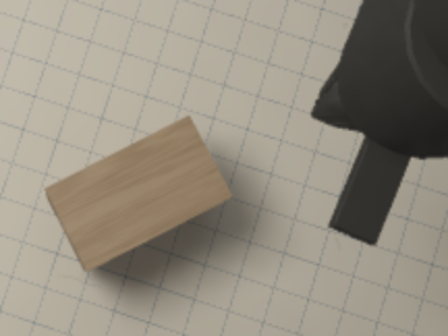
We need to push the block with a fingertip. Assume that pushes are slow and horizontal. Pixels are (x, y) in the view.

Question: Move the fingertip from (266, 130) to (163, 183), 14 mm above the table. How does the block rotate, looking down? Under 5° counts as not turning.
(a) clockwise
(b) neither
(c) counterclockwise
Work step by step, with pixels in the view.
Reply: In the view, it goes mostly left.
The center of mass is at (133, 197).
The push's line passes through the center of mass.
Pushing left, through the center of mass, slides it with almost no turn.
Answer: b
